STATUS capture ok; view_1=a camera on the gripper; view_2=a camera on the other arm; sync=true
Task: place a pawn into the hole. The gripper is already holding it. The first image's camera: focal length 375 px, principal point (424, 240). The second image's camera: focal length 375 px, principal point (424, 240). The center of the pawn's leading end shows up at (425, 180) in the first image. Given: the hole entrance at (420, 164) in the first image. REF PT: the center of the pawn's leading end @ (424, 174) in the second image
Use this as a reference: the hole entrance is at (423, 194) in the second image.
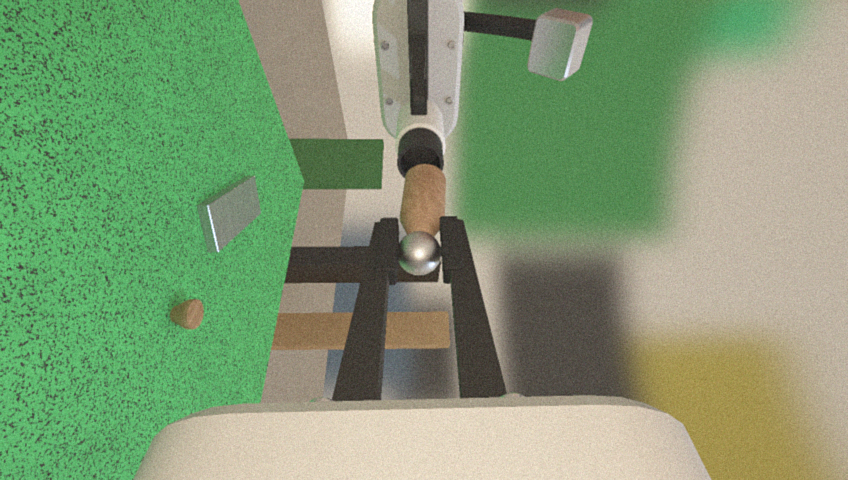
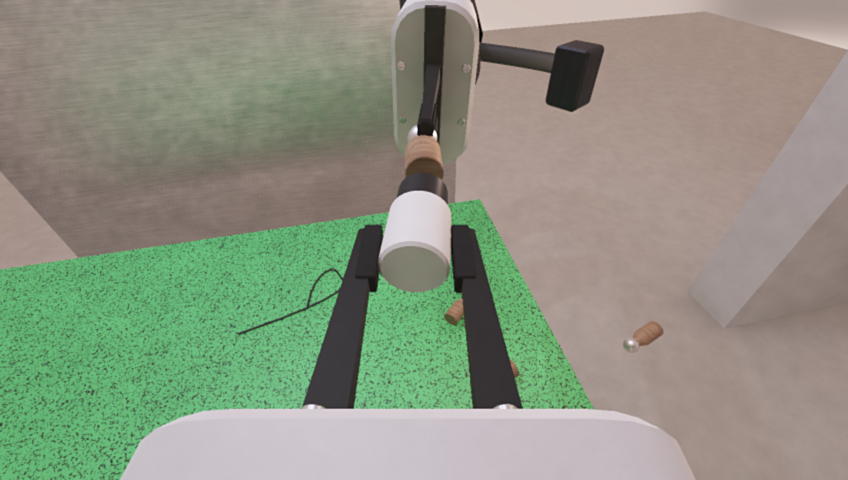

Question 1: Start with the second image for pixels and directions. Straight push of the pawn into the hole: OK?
Not yet. Swing the pawn's back end 5 deg right and 5 deg closer to the camera, pivoting on its leading end. Shift the pawn 1 mm right and 2 mm farther from the camera. Then guide it straight in.
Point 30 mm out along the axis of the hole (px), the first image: (420, 206)
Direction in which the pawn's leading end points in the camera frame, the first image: [0.06, -0.74, 0.67]
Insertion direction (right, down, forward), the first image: [-0.01, -0.67, 0.74]
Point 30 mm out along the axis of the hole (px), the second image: (427, 158)
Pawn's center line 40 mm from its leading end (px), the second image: (422, 138)
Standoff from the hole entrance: 12 mm
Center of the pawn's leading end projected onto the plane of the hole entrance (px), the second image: (422, 190)
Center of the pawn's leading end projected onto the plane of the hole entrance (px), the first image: (425, 164)

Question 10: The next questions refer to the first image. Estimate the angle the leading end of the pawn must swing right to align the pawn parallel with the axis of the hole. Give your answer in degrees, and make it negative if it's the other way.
-4

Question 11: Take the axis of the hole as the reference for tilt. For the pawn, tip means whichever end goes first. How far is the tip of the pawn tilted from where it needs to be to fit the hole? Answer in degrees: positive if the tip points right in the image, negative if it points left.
+4°
